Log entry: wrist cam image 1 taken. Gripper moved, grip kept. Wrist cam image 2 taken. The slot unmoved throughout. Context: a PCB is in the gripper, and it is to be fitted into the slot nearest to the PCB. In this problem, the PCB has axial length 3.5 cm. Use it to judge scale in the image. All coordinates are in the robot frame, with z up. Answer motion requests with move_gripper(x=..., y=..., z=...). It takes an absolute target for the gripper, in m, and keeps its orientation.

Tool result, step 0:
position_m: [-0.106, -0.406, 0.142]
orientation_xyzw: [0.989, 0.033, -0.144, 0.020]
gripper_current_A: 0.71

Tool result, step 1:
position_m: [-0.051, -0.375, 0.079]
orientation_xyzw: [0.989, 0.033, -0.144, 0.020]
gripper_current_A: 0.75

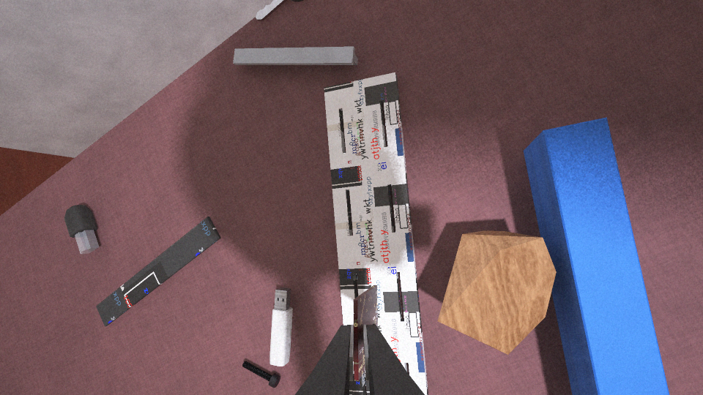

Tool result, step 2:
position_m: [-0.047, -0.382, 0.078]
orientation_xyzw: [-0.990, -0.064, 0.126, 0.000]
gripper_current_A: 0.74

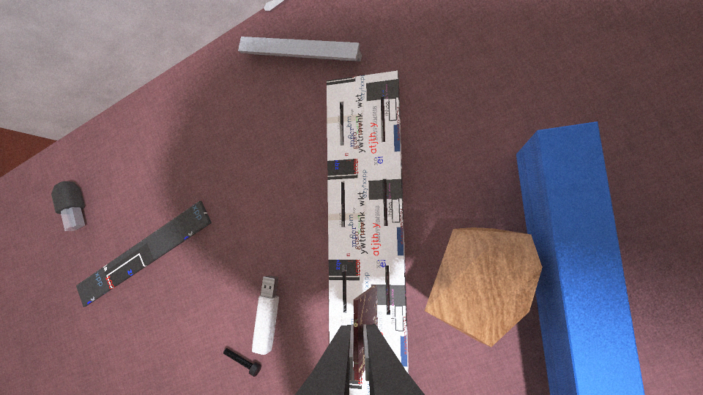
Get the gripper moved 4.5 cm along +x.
move_gripper(x=-0.002, y=-0.382, z=0.078)
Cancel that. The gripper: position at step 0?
[-0.106, -0.406, 0.142]
